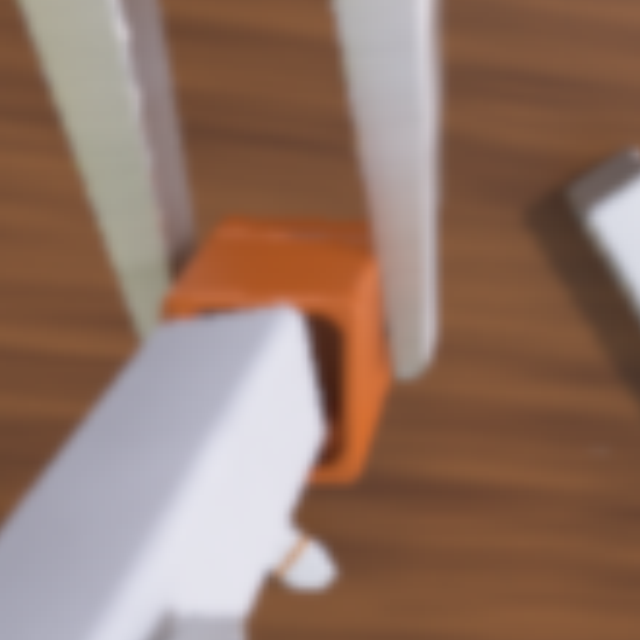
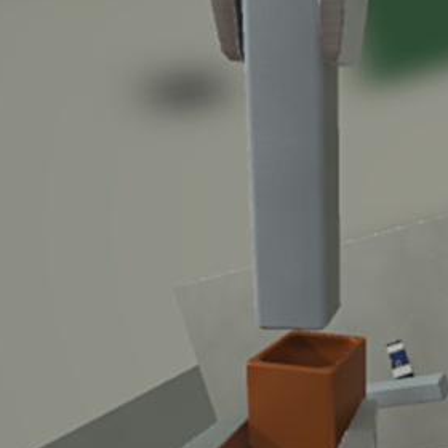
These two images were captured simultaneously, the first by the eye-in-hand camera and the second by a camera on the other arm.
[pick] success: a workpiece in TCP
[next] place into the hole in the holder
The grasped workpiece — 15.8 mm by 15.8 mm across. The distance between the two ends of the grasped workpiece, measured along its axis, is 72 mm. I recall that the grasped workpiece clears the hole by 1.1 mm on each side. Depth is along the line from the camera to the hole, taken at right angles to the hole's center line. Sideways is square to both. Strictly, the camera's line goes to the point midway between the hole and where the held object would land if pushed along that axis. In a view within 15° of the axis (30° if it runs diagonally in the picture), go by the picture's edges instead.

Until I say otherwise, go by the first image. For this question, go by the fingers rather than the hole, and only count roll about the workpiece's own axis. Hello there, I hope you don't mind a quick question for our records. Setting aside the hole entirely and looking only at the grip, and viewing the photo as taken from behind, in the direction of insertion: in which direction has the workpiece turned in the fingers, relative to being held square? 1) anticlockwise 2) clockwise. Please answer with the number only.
1
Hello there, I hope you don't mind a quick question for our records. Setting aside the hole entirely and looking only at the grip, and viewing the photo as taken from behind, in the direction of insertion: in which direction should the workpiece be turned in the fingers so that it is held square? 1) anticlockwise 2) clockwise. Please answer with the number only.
2
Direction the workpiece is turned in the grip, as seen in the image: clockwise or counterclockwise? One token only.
counterclockwise
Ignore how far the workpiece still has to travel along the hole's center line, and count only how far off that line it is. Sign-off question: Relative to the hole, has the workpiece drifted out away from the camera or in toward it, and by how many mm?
In toward the camera, 4.3 mm
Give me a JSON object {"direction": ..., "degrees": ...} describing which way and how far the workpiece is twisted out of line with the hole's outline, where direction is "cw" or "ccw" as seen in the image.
{"direction": "ccw", "degrees": 11}
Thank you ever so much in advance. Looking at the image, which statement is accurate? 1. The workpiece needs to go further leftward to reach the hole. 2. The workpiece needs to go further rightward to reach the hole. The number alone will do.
2
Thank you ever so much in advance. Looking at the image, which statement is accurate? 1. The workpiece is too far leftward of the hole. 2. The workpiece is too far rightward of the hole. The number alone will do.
1
